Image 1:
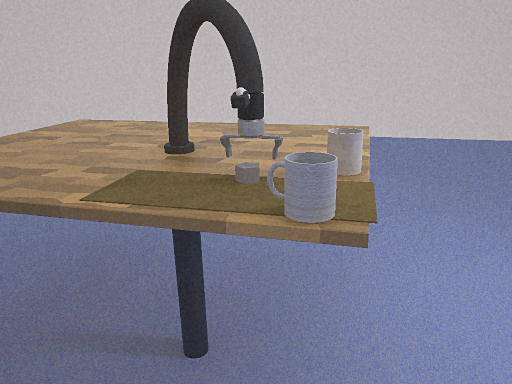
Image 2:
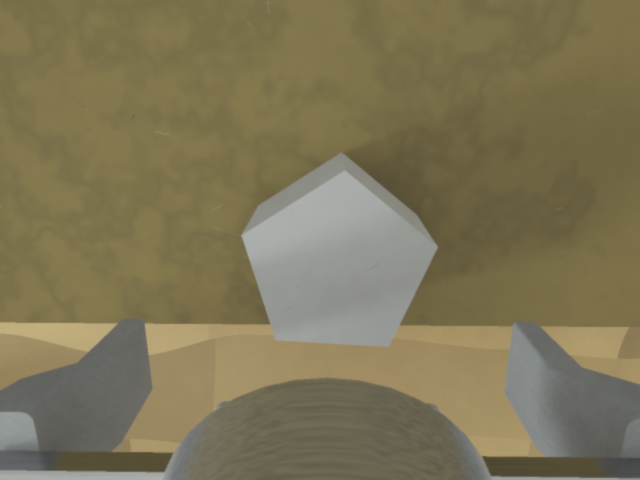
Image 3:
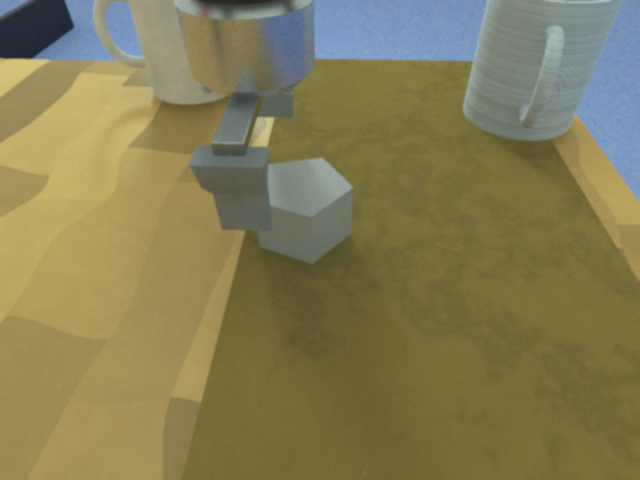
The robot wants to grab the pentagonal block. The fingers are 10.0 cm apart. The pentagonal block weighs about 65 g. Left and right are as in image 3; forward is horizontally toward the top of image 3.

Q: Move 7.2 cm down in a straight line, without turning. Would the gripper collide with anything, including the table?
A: Yes.
